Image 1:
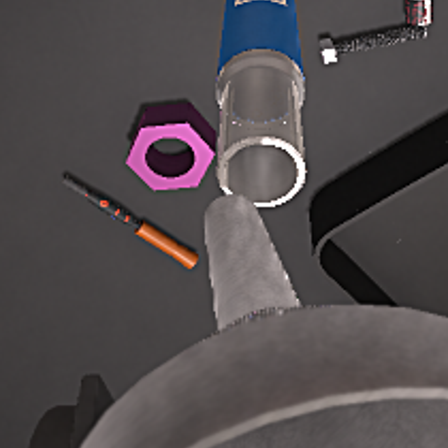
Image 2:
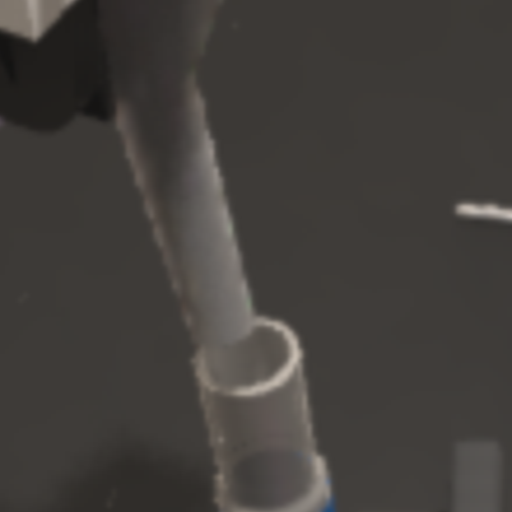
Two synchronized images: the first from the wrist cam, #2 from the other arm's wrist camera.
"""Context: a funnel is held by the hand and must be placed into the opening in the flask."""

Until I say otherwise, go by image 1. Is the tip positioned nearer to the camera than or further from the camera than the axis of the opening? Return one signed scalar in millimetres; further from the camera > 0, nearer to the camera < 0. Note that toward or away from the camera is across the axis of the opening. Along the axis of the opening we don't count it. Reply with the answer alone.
1.7
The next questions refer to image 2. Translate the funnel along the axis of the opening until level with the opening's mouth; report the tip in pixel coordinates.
(234, 380)
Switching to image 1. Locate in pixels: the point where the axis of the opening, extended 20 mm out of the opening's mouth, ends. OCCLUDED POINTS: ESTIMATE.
(262, 243)
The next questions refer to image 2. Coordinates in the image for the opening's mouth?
(246, 354)
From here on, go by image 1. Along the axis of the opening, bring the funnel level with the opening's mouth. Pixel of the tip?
(232, 181)
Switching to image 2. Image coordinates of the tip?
(223, 329)
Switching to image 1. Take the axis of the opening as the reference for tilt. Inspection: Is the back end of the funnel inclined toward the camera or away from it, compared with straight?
The back end is inclined 15° toward the camera.
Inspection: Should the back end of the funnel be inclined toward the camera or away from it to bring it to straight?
The back end should be inclined 15° away from the camera.
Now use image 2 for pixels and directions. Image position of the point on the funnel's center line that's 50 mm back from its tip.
(133, 22)
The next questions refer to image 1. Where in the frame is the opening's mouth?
(261, 174)
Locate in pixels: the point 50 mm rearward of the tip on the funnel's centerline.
(281, 394)
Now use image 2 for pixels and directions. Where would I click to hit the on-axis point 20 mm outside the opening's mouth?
(228, 263)
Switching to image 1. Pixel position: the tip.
(231, 219)
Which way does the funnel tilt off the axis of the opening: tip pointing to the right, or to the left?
left
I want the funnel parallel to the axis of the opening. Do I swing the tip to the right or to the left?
right
